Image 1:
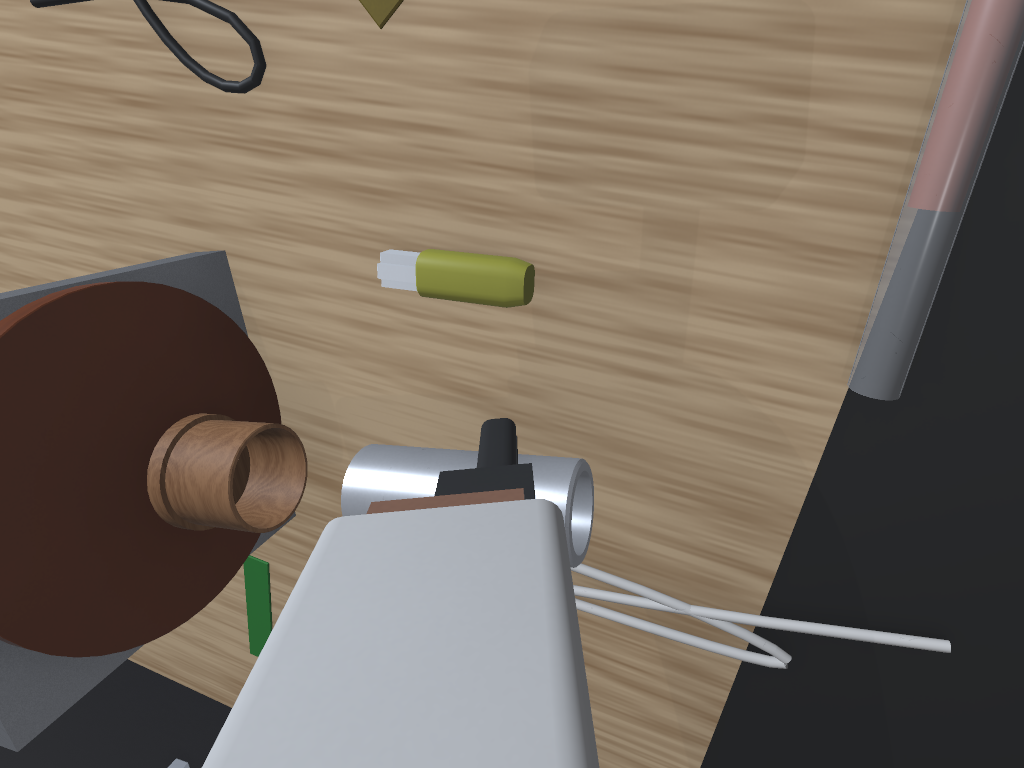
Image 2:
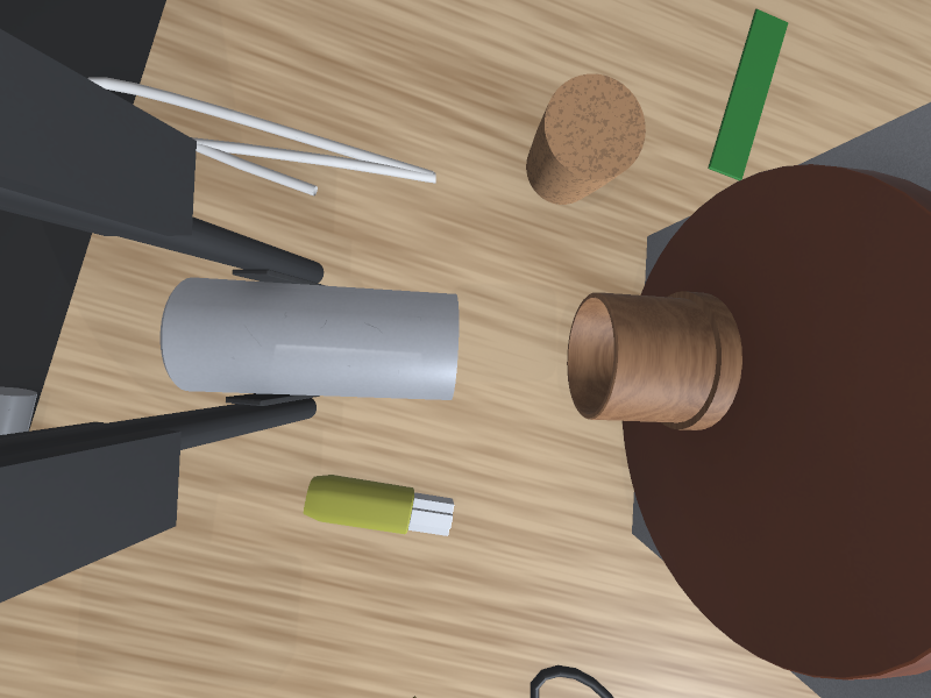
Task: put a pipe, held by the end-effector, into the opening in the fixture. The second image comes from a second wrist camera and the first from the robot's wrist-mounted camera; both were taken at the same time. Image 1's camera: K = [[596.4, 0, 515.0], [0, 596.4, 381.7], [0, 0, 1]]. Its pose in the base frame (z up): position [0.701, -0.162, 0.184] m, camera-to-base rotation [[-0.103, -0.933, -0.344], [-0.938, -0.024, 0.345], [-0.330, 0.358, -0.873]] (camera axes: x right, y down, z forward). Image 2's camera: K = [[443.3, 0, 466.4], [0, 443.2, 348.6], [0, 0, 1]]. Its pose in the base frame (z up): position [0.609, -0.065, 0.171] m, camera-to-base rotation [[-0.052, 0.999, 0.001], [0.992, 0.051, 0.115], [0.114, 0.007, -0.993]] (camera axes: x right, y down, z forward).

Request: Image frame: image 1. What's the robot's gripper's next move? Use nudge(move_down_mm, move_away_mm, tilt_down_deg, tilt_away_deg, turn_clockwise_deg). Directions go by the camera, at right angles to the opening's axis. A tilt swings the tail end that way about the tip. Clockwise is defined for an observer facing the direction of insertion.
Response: nudge(-1.1, 0.8, 0, 0, 0)
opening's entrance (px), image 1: [272, 477]
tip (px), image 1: [370, 490]
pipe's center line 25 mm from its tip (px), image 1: [440, 498]
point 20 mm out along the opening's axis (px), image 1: [320, 482]
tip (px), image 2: [453, 347]
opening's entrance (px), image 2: [588, 355]
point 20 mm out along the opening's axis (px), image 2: [521, 352]
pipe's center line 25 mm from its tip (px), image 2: [361, 342]
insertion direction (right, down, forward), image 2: [0.99, 0.05, 0.11]
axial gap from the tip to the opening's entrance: 40 mm
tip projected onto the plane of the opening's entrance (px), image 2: [589, 354]
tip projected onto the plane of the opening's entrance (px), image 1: [269, 480]
